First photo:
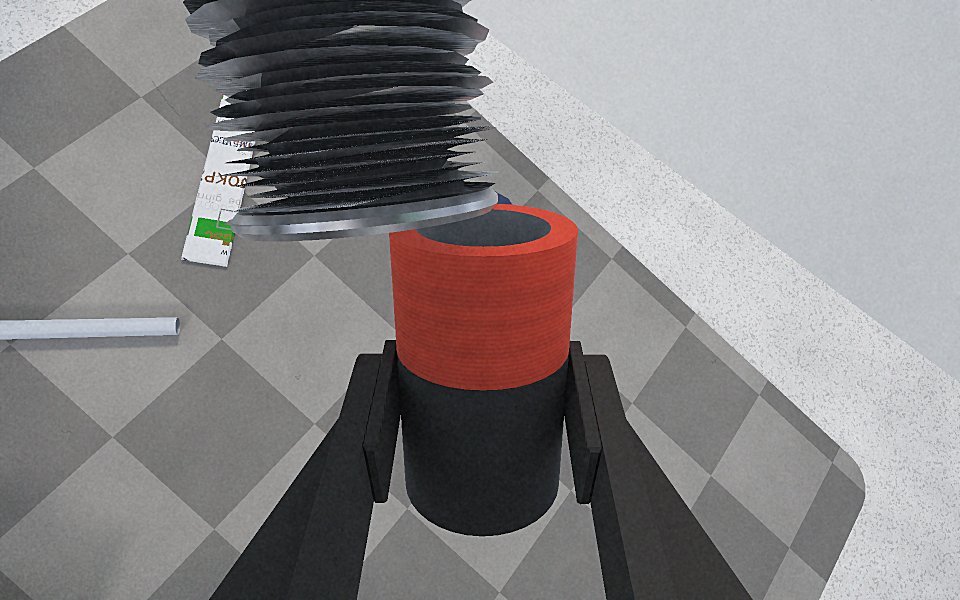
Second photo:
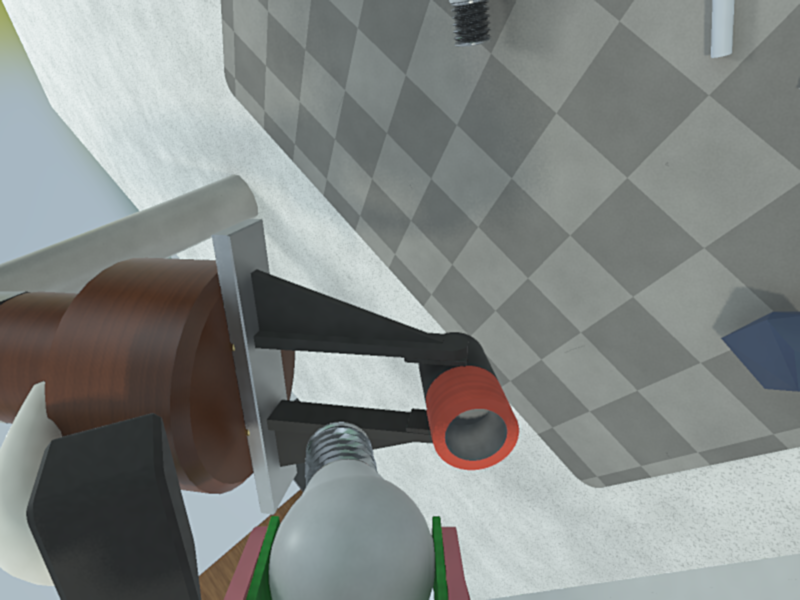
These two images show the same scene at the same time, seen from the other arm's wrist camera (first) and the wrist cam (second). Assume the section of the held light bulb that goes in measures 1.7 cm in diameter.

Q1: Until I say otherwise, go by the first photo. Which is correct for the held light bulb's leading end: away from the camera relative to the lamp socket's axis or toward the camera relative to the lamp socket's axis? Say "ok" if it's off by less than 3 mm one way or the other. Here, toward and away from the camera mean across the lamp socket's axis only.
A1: Toward
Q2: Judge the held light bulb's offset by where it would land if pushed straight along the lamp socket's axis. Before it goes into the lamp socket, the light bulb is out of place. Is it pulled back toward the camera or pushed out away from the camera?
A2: Pulled back
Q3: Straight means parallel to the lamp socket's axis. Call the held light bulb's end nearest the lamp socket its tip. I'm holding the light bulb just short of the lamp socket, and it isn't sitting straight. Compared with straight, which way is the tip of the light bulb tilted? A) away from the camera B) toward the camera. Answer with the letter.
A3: B
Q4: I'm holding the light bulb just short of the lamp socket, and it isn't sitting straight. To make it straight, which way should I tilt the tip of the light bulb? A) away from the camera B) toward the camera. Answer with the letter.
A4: A
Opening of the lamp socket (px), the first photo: (483, 225)
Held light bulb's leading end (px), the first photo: (370, 219)
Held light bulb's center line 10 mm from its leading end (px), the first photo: (347, 50)
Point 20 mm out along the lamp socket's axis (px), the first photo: (484, 65)
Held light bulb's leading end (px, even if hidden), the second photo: (338, 449)
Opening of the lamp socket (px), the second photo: (476, 435)
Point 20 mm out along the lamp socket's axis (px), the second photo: (493, 486)
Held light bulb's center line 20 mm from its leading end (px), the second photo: (345, 502)
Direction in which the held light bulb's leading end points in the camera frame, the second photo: [-0.20, -0.27, 0.94]
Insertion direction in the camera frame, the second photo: [-0.06, -0.37, 0.93]
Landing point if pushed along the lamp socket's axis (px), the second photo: (340, 422)
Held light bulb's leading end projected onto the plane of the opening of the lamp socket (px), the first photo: (382, 373)
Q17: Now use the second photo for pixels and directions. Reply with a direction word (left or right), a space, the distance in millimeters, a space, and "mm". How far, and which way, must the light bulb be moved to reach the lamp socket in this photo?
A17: right 37.6 mm
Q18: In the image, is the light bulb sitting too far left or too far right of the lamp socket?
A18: Left
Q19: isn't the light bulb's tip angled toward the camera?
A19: no
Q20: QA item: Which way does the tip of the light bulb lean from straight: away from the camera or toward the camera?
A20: The tip leans 5° away from the camera.
